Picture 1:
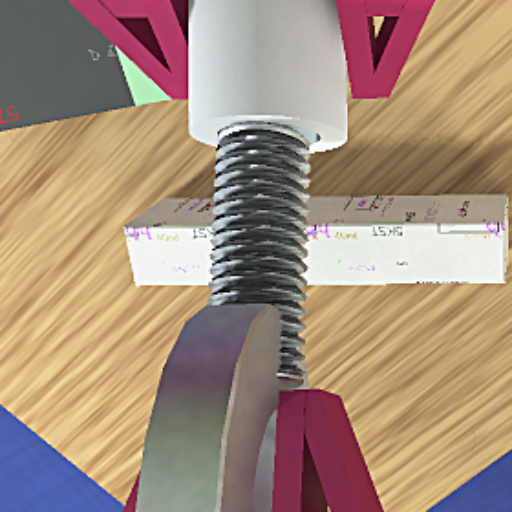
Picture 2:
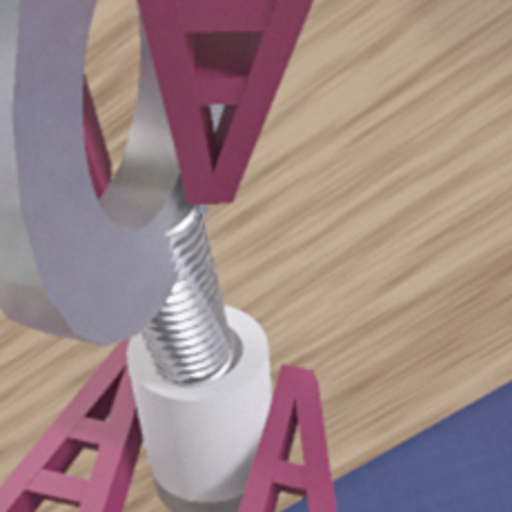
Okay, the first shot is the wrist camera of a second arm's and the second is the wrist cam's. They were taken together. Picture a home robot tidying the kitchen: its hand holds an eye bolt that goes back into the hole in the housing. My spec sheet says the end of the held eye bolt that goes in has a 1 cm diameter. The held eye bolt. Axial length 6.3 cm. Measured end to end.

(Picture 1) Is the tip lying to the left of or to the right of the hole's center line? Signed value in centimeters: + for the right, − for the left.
-0.06

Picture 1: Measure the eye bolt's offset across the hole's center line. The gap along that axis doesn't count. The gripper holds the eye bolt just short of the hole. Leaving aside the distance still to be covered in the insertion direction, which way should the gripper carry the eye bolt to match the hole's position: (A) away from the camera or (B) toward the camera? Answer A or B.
A

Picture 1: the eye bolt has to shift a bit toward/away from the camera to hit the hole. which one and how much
away, 2.0 mm

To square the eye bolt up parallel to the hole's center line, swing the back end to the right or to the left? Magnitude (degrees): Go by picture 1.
Right, 3°

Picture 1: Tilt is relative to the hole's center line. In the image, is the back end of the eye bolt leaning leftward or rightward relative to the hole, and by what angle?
Leftward, 3°

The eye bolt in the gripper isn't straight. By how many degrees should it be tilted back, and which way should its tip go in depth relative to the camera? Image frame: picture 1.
11°, tip toward the camera

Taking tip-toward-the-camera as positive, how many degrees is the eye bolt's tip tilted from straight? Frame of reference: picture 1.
-11 degrees
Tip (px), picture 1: (264, 140)
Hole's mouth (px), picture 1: (269, 136)
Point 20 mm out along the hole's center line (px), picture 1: (271, 319)
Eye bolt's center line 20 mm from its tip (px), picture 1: (256, 322)
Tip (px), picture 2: (192, 355)
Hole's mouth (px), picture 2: (198, 349)
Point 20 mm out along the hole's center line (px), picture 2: (179, 215)
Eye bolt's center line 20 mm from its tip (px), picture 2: (161, 244)
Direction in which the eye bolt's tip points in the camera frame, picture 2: [-0.03, 0.48, 0.88]
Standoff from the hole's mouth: 0.10 cm
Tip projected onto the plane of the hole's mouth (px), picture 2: (193, 361)
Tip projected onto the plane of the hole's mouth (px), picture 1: (264, 131)
